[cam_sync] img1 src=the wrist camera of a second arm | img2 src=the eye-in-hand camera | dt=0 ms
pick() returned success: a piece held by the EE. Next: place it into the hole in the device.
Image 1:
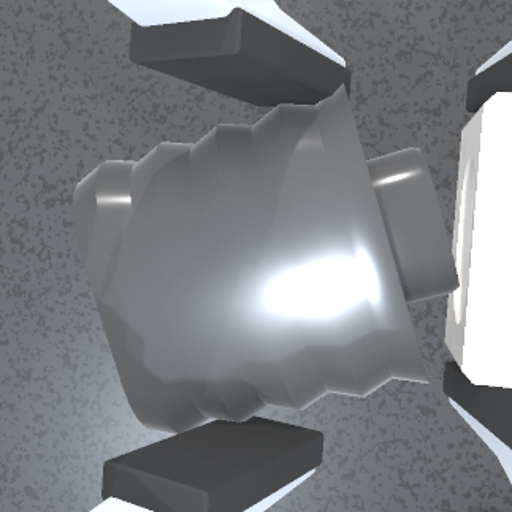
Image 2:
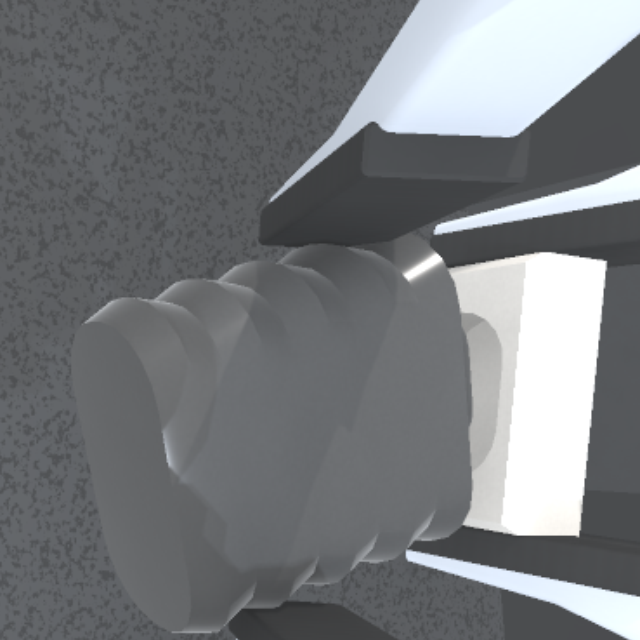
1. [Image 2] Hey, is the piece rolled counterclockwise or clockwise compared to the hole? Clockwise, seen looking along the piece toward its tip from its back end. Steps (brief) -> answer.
Across its tip, its midline runs from (426,304) to (437,441)
Matched to the hole, that would run from (419,304) to (445,442)
So it's rolled about 7° clockwise
Answer: clockwise

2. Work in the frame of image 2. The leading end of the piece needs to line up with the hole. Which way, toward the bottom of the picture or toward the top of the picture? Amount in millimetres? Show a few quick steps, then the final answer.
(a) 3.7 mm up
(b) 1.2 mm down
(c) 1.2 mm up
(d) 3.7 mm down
Tip at (432,374), hole at (450,396)
Gap along the axis ≈ 4.6 mm
Pushed straight in, it lands at (451,376)
Its miss has a component of 20.3 px toward the top of the picture
Scale that way ≈ 5.43 px/mm
Offset = 20.3 / 5.43 = 3.7 mm
Answer: d

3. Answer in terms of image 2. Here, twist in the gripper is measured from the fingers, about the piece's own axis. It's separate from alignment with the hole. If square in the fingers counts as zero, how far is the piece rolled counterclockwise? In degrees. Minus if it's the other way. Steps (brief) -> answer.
Across its tip, its midline runs from (426,304) to (437,441)
Square in the fingers, that would run from (418,304) to (445,442)
So it's rolled about 7° clockwise
Answer: -7

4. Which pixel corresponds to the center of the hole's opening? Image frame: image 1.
(463,240)

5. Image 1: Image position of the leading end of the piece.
(439,218)

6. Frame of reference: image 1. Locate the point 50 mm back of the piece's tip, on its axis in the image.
(189,285)

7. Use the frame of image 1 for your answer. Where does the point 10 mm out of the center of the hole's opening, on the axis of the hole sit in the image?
(407,236)

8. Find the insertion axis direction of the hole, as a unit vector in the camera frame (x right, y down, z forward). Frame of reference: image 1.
[0.97, 0.07, -0.24]

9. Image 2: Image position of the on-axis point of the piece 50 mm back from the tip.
(200,454)

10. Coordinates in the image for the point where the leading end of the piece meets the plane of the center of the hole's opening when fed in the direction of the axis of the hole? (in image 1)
(465,219)

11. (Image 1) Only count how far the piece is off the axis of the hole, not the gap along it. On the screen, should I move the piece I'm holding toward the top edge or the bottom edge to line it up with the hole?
bottom

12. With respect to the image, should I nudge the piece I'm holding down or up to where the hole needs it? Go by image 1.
down

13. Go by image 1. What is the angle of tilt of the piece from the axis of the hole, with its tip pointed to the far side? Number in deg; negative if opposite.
0
